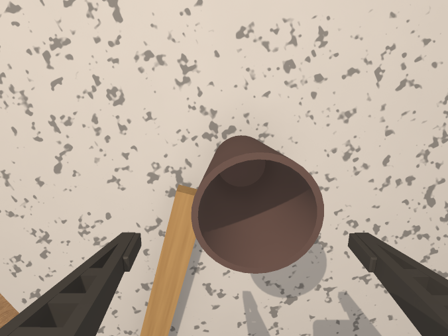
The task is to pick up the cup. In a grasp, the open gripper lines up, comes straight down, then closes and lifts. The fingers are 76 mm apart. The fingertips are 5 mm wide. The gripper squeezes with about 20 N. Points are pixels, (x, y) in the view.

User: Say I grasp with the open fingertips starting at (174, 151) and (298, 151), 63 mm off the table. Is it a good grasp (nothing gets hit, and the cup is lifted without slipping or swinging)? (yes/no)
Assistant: no
